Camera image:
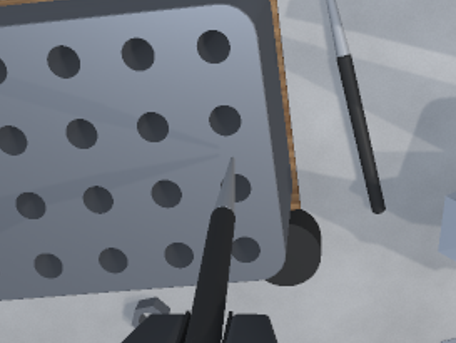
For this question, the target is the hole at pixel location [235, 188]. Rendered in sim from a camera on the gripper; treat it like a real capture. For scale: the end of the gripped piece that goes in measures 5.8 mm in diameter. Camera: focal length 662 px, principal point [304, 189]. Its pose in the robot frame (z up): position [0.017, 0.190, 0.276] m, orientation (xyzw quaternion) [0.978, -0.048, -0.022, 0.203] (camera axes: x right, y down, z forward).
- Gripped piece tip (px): [232, 158]
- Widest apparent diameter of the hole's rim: 31 px
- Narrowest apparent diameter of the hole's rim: 28 px
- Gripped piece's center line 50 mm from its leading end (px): [222, 221]
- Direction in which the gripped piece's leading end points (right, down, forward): [-0.05, -0.36, 0.93]
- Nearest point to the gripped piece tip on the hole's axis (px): [233, 196]
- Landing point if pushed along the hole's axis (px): [234, 151]

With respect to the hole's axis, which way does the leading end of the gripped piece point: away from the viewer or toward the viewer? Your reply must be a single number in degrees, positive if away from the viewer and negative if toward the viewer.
3

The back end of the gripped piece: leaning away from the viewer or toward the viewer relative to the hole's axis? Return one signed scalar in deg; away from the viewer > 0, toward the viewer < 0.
-3

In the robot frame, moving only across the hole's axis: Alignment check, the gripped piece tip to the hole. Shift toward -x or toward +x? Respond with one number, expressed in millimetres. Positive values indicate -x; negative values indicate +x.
1.7

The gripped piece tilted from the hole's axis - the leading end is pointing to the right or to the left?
Left

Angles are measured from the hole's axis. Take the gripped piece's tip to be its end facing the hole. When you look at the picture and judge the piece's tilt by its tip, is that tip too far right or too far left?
The tip is too far left.

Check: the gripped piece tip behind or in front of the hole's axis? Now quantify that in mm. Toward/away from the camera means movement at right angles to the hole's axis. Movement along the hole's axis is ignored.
In front, 12.8 mm

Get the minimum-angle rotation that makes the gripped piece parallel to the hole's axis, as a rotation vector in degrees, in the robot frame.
[2, -4, 0]

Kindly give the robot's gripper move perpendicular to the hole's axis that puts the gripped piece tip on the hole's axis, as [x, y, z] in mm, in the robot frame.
[-1.7, -13.3, 0.0]

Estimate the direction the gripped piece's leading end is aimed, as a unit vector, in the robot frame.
[-0.08, -0.03, -1.00]

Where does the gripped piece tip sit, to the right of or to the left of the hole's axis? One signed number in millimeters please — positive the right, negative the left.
-4.0
